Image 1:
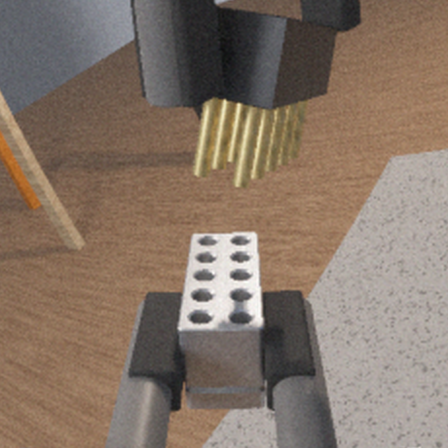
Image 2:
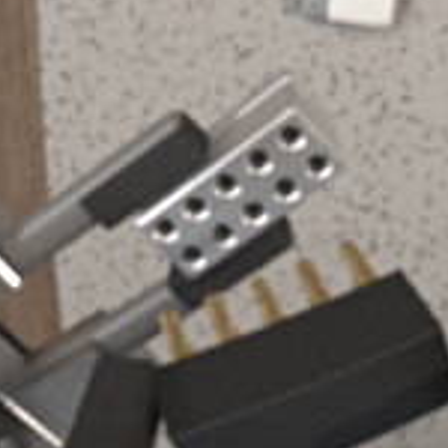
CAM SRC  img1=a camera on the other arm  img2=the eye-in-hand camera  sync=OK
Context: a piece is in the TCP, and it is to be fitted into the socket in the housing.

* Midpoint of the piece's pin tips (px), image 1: (251, 165)
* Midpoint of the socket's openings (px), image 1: (222, 275)
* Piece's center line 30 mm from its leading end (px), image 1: (275, 22)
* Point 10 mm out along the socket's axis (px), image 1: (220, 237)
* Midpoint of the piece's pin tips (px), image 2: (266, 300)
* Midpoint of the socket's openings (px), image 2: (240, 198)
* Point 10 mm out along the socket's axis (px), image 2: (240, 223)
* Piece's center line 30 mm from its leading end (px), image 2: (322, 418)
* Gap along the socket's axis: 27.3 mm
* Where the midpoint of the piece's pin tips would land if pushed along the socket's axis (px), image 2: (262, 222)
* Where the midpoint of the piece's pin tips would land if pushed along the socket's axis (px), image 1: (254, 274)
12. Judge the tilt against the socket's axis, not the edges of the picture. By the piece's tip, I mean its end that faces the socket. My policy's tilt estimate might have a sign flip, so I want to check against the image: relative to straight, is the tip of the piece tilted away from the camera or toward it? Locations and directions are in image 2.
The tip is tilted toward the camera.
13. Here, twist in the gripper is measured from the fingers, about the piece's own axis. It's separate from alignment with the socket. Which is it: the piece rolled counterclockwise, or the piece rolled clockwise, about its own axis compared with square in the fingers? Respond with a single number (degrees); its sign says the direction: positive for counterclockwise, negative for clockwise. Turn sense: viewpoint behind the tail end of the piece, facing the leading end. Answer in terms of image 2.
14
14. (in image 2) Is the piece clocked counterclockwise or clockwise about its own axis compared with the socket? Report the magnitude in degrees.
Clockwise, 22°
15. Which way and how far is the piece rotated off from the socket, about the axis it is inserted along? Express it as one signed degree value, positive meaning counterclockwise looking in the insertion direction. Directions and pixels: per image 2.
-22°
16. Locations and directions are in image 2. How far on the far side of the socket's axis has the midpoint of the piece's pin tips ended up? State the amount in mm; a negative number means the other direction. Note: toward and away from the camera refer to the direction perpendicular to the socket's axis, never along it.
5.4
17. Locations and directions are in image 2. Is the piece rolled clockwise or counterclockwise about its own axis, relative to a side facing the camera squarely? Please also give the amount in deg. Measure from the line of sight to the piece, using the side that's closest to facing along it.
0°
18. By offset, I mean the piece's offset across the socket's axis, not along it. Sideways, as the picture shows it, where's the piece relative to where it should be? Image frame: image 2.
Too far right
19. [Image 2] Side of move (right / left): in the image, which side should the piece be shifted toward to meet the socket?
Left
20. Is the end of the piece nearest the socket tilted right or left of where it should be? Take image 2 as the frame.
left
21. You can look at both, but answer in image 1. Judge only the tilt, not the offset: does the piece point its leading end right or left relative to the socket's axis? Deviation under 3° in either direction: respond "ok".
Left
